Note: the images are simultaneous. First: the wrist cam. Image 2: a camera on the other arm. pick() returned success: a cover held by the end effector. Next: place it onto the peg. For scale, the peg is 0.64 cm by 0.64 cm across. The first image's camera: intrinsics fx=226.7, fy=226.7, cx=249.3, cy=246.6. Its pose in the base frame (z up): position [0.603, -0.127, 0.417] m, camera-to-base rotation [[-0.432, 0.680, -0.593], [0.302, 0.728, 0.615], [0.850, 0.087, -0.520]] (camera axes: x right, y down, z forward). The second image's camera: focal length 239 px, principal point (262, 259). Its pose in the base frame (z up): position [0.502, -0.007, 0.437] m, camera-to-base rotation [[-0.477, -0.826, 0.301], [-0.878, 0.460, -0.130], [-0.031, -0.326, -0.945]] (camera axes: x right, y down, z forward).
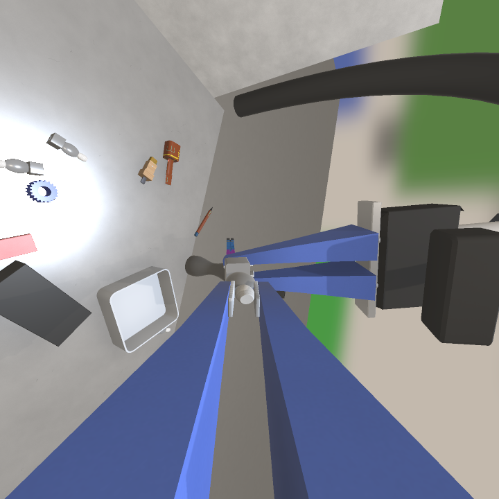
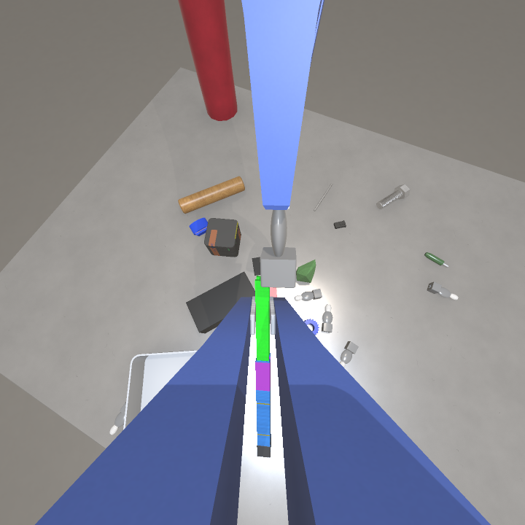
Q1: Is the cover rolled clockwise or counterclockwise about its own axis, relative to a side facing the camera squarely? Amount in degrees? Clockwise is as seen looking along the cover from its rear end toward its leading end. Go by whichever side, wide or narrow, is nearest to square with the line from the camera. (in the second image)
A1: 2° clockwise

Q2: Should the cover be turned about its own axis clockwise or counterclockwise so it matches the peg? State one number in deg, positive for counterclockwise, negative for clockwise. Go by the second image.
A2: -1

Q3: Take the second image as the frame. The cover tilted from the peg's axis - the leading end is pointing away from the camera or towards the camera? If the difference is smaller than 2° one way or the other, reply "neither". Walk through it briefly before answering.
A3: If it were straight, the cover would be seen about 67° from end-on
It's seen about 63° from end-on
Its rear end leans 67 - 63 = 4° towards the camera, so its leading end points away from the camera
Answer: Away

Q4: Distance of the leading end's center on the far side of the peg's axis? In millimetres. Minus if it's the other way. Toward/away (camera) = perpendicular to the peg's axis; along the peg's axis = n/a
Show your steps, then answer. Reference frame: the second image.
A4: The second image: leading end at (278, 279), peg at (262, 278)
The first image: leading end at (235, 267), peg at (231, 278)
Let g be the gap along the axis, d the offset away from the second image's camera, and s the offset to the right in the second image
s ≈ 7.7 mm
In the second image it looks -0.8 mm out along the axis: 0.93 g + 0.38 d - 0.01 s = -0.8
In the first image it looks 3.3 mm across the axis (right is positive): -1.0 d - 0.05 s = 3.3
Solving: g = 0.7 mm, d = -3.7 mm
Answer: -3.7
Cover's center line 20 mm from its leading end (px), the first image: (239, 278)
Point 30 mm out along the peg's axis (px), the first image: (231, 298)
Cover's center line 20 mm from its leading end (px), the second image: (278, 238)
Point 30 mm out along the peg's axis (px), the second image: (261, 215)
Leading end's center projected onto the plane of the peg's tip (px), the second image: (278, 281)
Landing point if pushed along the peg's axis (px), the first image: (235, 267)
